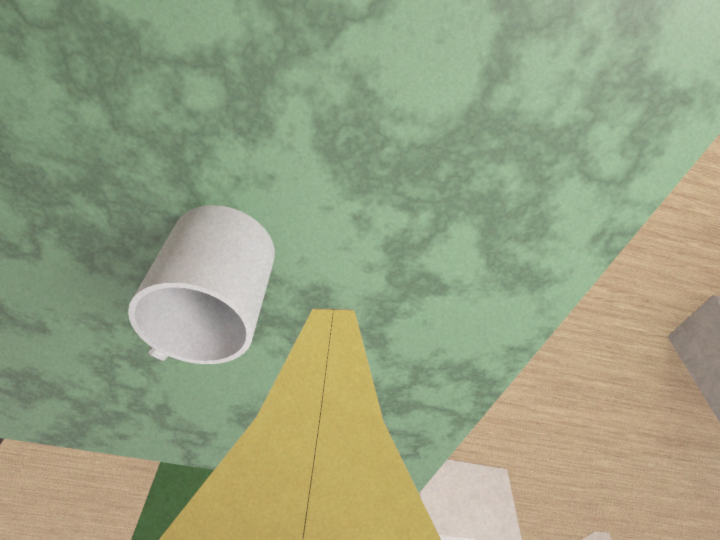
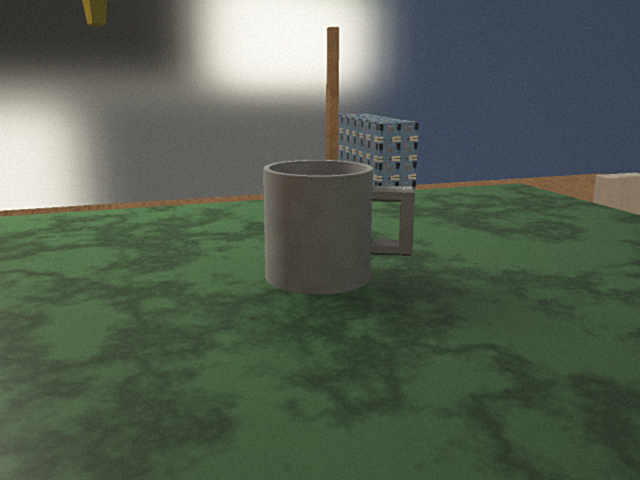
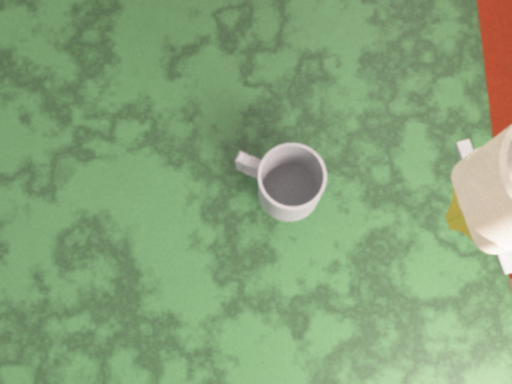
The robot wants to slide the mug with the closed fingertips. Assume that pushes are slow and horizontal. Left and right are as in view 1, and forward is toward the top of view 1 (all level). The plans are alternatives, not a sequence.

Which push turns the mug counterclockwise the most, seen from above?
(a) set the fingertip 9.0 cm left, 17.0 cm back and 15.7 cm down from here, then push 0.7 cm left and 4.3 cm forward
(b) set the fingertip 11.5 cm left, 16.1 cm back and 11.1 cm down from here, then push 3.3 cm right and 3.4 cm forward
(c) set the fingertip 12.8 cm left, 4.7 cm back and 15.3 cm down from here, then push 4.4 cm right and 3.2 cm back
(b)

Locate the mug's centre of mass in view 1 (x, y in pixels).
(207, 282)

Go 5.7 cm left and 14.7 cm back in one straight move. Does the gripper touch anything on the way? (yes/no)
no

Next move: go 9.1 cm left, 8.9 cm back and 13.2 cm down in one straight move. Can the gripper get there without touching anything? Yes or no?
No
